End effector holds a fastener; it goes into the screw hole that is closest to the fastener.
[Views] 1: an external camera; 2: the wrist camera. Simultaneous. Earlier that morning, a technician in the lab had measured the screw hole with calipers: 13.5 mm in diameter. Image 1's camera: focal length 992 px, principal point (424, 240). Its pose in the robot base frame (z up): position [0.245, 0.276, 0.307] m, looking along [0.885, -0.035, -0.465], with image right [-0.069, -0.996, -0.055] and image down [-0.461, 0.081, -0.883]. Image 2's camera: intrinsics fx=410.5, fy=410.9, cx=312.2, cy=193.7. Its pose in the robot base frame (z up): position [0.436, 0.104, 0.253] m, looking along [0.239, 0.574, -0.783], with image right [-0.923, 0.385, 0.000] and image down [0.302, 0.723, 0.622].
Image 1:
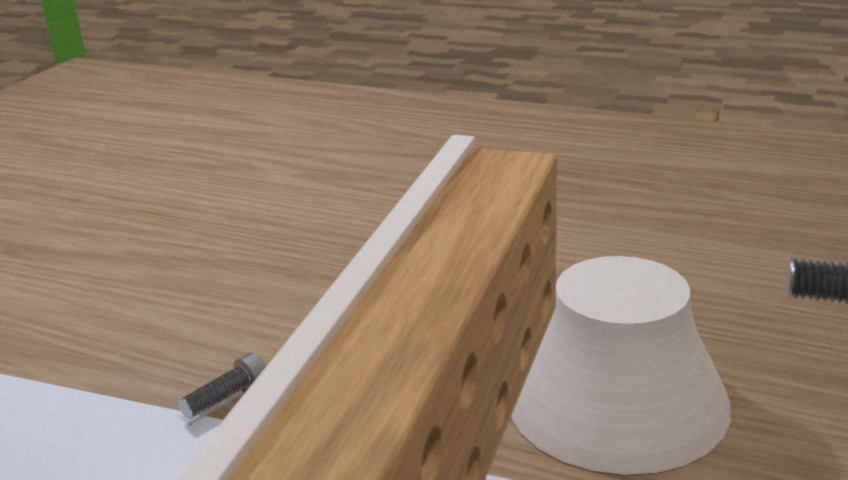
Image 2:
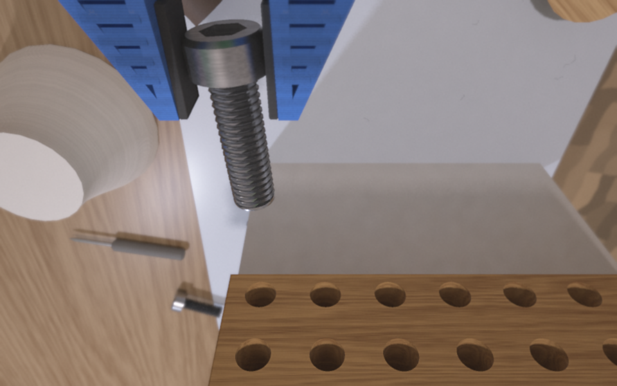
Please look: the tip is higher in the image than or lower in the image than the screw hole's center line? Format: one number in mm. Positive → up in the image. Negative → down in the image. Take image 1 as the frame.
-9
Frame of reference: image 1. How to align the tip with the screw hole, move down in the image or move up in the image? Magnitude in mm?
up, 9 mm
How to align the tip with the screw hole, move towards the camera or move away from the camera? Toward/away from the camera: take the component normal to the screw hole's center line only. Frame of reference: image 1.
away
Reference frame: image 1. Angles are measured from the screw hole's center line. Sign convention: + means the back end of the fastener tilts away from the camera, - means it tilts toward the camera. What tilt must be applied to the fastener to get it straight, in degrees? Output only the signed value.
-4
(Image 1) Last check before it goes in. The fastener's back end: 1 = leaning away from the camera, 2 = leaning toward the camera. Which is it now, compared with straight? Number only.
1
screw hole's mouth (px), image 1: (546, 222)
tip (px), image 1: (788, 277)
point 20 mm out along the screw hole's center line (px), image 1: (612, 228)
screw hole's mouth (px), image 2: (253, 354)
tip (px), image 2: (254, 198)
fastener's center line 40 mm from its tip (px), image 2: (228, 59)
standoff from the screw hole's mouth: 70 mm
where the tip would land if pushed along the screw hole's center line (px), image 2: (270, 338)
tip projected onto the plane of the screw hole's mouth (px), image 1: (542, 251)
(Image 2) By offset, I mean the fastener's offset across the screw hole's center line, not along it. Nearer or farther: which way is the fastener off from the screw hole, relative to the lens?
Farther
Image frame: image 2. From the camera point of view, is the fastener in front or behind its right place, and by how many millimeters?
Behind, 5 mm
